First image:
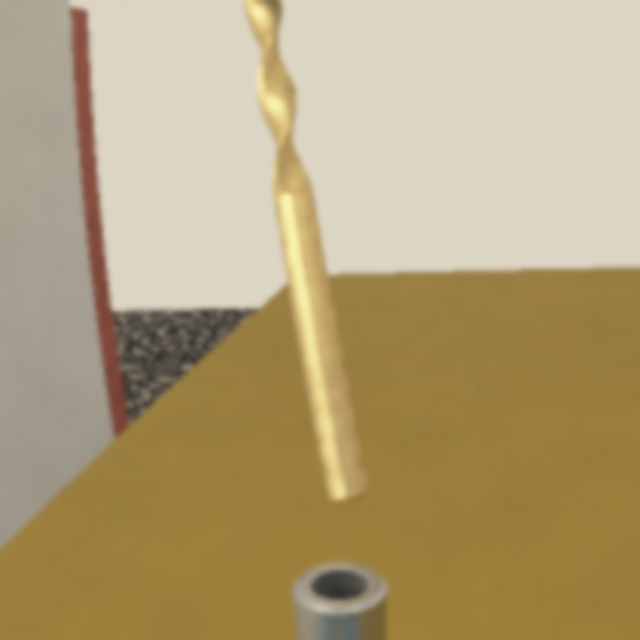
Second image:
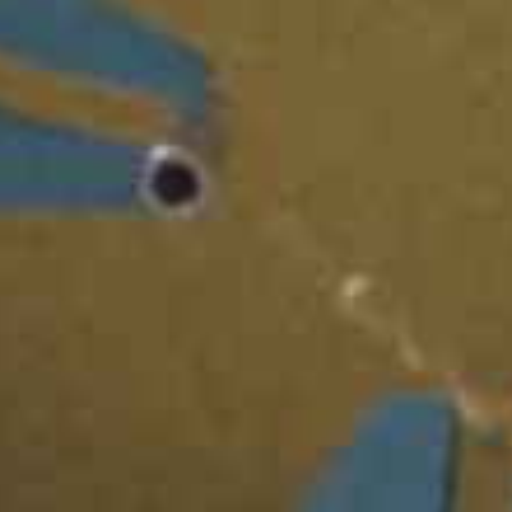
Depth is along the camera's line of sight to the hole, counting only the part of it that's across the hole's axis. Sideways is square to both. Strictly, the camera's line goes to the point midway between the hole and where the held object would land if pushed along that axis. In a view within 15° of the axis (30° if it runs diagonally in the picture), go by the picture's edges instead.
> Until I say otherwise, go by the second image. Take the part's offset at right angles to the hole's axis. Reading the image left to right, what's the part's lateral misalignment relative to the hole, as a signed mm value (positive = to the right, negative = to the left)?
+10.5 mm
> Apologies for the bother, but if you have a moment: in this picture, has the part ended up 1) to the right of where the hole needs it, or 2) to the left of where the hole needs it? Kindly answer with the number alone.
1
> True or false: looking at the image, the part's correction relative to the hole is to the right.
False
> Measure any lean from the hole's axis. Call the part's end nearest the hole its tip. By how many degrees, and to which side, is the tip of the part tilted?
14° to the left
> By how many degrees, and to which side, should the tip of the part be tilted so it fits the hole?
14° to the right
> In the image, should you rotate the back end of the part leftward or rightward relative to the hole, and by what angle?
Leftward, 14°
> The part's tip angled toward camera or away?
away
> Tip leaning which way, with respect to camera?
Away from the camera.
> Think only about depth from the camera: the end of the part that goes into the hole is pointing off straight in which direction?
Away from the camera
